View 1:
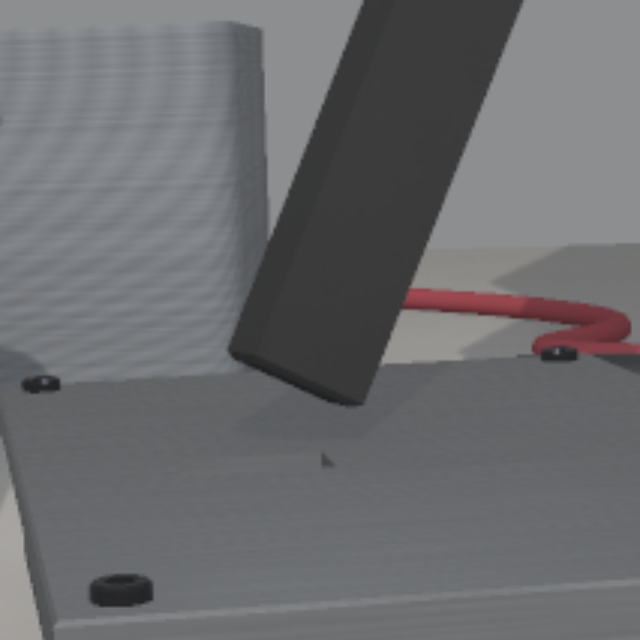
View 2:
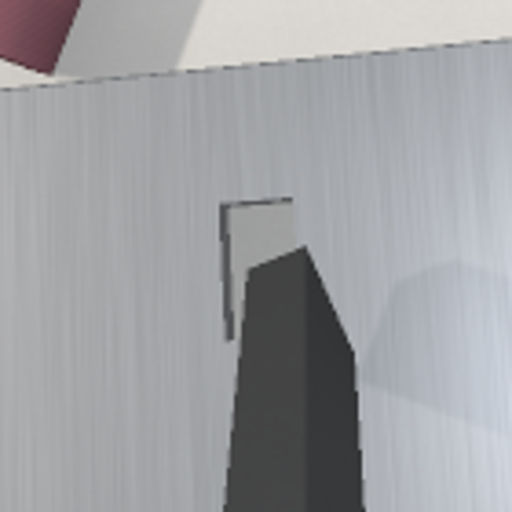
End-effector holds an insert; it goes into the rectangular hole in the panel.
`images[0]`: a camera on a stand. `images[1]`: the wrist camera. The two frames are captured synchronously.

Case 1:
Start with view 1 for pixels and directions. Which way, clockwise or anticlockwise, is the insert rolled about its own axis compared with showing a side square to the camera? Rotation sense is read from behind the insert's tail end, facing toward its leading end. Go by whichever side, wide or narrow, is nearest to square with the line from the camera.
anticlockwise

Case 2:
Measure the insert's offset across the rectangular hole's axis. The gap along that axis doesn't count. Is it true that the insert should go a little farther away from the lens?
No

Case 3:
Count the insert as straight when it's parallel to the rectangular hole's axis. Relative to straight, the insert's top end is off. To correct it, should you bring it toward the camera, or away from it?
toward

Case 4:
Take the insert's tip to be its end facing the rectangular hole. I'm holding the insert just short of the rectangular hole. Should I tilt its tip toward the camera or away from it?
Away from the camera.

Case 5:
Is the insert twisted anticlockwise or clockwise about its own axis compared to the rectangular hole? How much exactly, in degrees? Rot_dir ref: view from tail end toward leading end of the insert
anticlockwise, 17°

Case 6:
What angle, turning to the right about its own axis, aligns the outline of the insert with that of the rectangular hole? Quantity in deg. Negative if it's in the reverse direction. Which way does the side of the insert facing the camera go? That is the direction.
-17

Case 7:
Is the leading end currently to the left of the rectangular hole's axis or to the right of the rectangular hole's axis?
right

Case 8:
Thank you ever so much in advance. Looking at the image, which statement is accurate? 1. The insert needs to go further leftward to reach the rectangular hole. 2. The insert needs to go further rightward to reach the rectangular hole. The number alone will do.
1

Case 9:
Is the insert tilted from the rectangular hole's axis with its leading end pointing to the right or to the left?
left

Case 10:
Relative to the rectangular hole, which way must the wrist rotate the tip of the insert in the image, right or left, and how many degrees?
Right, 24 degrees

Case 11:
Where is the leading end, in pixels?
[292, 383]

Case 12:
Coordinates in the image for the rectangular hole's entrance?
[253, 463]

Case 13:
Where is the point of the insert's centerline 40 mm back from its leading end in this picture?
[439, 11]

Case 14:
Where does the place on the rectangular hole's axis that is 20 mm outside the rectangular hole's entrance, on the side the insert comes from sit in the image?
[246, 259]

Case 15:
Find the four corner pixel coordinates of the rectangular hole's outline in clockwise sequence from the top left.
[173, 461], [321, 451], [337, 466], [183, 476]

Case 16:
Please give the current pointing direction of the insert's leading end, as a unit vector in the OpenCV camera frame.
[-0.37, 0.93, 0.06]

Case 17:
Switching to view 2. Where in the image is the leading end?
[301, 309]

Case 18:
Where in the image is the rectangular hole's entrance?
[259, 268]

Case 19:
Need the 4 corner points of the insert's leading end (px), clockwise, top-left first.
[255, 270], [302, 251], [346, 348], [300, 367]

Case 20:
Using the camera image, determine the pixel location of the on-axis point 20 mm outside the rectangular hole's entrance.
[215, 257]

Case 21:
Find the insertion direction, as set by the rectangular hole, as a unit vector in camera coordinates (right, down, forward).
[0.16, 0.23, 0.96]

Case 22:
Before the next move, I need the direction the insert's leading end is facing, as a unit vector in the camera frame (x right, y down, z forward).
[-0.03, -0.19, 0.98]

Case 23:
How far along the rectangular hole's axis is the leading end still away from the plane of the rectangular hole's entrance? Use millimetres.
6.9 mm

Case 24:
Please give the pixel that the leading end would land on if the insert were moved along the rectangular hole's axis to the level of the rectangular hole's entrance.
[313, 312]

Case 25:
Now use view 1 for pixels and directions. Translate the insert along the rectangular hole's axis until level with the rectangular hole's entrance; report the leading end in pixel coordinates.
[295, 450]

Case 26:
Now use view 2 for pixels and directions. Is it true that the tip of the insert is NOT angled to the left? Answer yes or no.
no

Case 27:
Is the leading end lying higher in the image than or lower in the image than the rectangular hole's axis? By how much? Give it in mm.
lower, 4.8 mm

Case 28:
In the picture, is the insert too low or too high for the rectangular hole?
It's too low in the picture.

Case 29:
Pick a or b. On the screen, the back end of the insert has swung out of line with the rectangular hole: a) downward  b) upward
a
